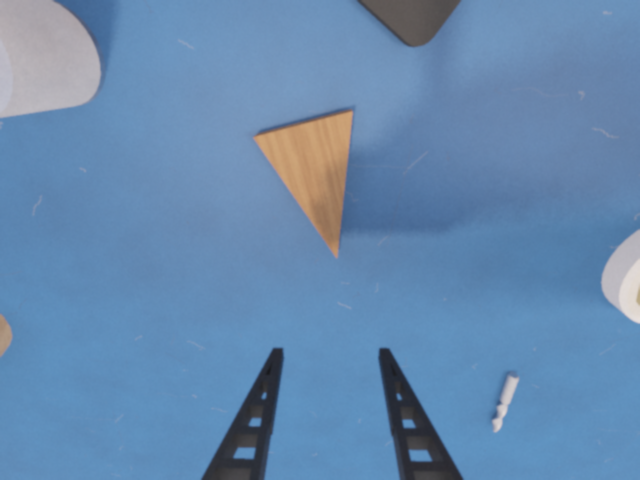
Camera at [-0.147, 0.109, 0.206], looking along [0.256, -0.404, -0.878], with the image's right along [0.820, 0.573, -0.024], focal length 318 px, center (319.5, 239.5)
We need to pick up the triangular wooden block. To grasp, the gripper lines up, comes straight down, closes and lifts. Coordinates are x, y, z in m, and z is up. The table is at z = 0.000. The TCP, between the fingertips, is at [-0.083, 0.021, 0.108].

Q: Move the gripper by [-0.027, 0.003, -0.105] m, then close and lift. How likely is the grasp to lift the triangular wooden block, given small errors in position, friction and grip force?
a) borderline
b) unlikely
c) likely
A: b

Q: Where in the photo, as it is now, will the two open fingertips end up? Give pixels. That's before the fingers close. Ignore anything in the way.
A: [271, 215] and [330, 215]

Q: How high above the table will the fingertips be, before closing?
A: 0.003 m
